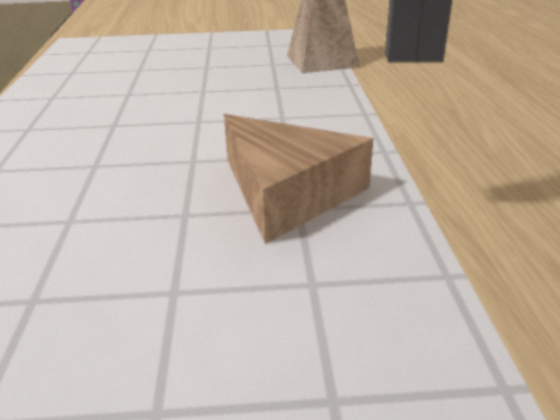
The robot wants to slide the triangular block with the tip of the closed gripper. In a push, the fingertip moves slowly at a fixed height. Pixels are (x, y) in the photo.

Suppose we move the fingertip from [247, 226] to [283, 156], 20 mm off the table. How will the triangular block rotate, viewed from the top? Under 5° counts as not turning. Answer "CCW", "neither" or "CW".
neither

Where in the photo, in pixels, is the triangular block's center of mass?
[285, 169]

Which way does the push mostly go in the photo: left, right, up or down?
up
